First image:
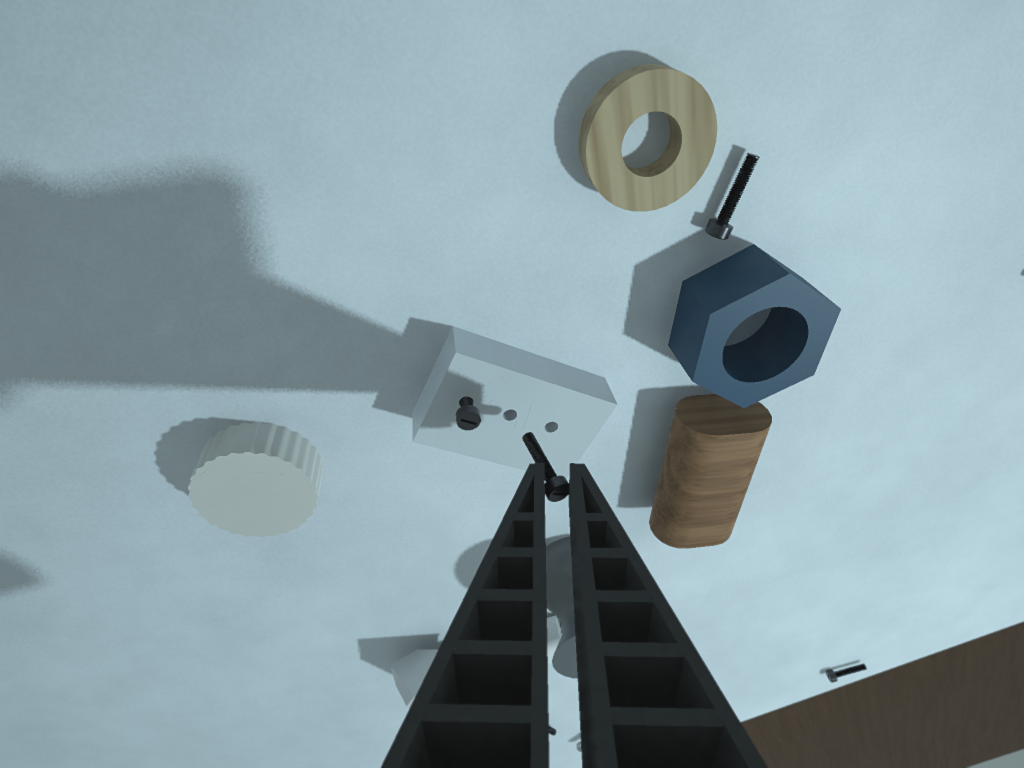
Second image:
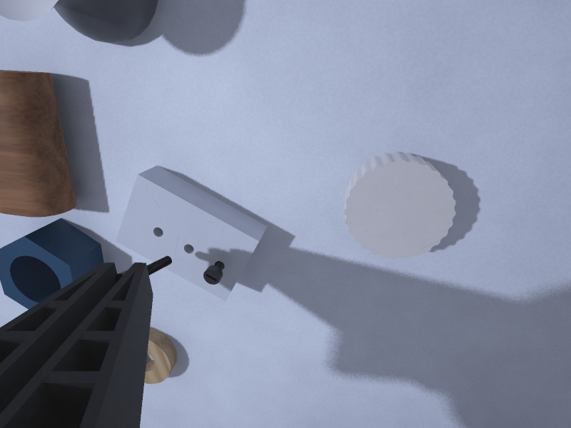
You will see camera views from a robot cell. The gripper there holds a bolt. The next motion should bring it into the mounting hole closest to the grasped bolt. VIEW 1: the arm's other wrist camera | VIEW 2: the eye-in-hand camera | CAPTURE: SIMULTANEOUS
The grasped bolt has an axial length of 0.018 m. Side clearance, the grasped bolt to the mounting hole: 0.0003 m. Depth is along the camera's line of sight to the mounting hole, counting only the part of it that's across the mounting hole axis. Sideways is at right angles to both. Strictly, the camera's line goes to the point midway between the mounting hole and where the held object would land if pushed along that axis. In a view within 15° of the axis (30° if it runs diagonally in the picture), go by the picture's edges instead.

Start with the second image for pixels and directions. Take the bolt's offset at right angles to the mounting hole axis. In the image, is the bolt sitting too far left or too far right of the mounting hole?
Left
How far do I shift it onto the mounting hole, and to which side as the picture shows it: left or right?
2.3 mm to the right
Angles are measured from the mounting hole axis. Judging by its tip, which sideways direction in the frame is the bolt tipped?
Right
